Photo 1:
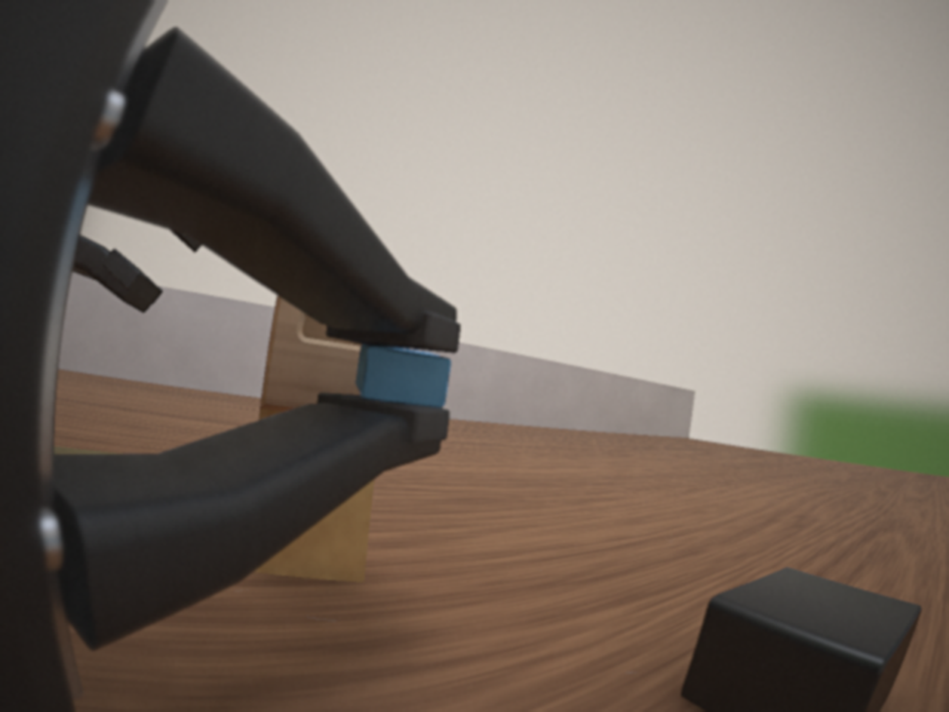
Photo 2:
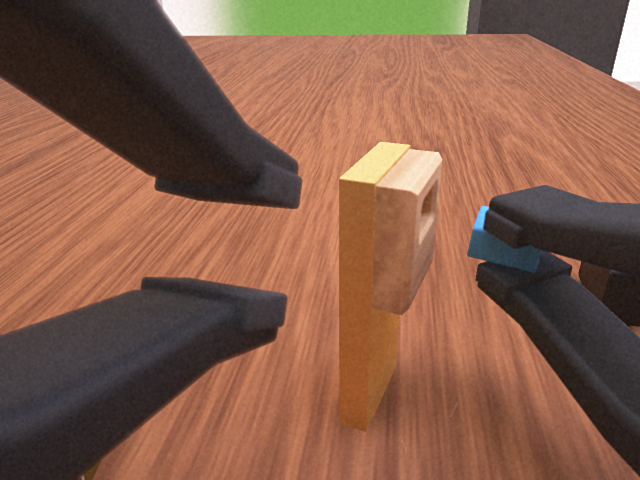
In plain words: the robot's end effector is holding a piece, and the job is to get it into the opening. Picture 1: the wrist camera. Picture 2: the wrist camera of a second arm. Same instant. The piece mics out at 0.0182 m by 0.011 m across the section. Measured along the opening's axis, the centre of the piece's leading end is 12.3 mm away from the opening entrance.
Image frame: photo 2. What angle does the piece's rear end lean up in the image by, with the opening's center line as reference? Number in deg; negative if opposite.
-4
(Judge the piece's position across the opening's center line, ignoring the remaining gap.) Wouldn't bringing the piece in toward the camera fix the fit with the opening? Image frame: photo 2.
Yes
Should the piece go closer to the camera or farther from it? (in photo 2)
Closer
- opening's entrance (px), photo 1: (339, 320)
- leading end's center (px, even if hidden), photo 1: (393, 369)
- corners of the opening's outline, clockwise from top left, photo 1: (308, 292), (377, 304), (370, 347), (300, 336)
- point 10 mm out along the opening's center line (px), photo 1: (340, 316)
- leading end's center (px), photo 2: (474, 230)
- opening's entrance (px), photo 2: (428, 210)
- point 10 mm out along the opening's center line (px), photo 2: (462, 215)
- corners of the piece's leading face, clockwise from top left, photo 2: (481, 206), (475, 232), (466, 255), (472, 228)
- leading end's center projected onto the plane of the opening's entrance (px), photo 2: (436, 224)
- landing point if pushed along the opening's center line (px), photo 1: (386, 369)
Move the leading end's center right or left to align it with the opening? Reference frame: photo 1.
left
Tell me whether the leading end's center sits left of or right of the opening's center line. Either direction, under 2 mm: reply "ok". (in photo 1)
right
